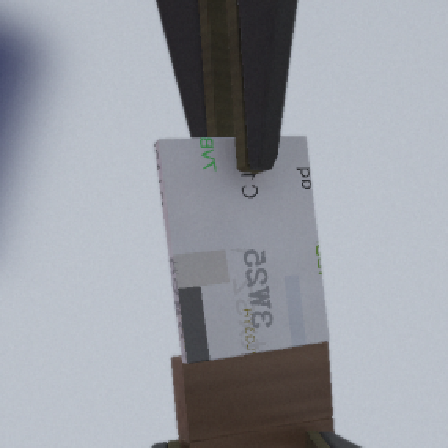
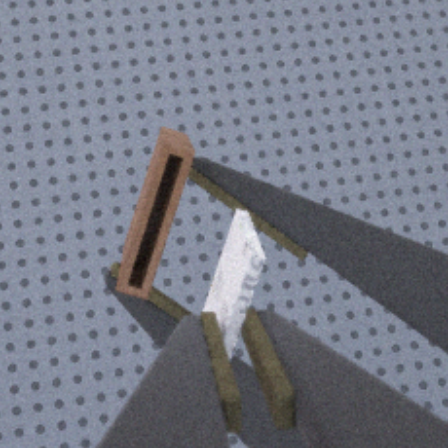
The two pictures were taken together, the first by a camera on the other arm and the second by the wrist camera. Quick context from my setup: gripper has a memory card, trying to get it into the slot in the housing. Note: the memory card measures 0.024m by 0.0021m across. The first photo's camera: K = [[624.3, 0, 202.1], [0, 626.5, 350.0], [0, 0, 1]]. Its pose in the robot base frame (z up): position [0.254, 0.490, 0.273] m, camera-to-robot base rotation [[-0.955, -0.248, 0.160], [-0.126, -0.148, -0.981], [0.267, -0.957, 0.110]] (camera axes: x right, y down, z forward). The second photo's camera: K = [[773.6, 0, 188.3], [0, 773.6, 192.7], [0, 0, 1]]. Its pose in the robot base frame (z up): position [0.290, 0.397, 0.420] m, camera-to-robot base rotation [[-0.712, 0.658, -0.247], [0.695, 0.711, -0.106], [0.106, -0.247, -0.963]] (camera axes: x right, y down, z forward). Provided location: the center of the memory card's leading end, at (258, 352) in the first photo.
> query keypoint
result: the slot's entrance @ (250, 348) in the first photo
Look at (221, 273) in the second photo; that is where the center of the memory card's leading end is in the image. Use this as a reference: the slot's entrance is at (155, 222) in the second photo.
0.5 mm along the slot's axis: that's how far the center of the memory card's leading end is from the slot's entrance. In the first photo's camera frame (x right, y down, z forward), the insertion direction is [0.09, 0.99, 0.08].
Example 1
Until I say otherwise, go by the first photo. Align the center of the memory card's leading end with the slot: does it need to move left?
yes
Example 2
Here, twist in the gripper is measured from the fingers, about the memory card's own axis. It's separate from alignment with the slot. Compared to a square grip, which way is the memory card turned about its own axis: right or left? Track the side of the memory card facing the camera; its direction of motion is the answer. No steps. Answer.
left
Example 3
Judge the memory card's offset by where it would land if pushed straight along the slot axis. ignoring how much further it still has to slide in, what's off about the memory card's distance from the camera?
it's too close
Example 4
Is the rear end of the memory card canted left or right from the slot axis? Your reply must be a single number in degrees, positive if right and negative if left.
-2
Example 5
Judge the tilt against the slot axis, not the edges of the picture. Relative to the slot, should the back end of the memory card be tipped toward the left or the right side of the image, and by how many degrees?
Toward the right side, 2 degrees
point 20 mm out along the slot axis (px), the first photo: (241, 232)
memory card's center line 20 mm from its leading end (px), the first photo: (242, 219)
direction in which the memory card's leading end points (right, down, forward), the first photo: [0.13, 0.99, 0.06]
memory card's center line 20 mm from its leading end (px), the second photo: (226, 309)
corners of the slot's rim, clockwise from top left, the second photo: (169, 153), (183, 158), (141, 289), (127, 285)
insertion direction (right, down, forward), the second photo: [-0.04, -0.15, 0.99]
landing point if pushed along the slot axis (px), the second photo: (220, 272)
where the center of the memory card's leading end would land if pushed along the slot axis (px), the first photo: (259, 355)
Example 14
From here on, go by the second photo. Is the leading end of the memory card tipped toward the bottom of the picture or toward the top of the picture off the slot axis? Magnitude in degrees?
1 deg up
